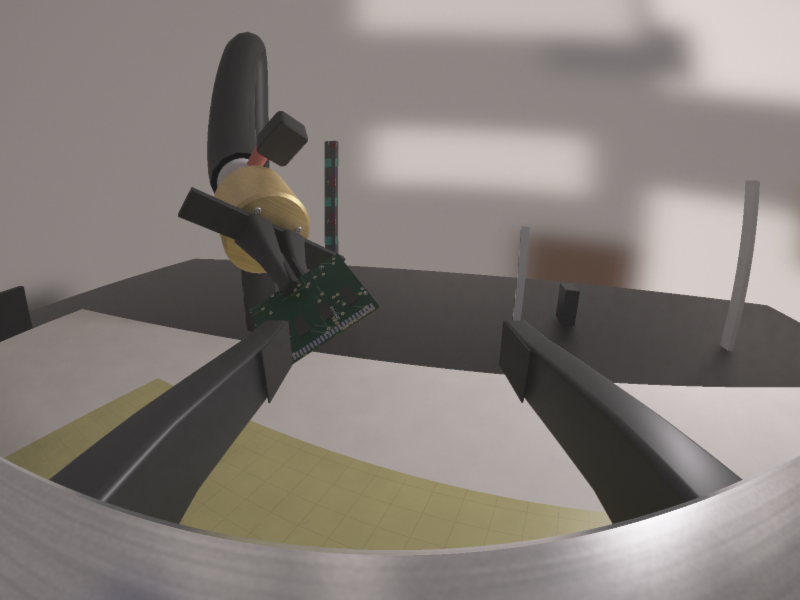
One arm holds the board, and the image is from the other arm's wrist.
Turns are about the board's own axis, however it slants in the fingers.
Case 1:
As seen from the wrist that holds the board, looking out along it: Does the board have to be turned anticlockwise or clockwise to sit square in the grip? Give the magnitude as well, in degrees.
Clockwise, 29.6°

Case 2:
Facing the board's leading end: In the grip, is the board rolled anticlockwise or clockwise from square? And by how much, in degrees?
Clockwise, 29.6°
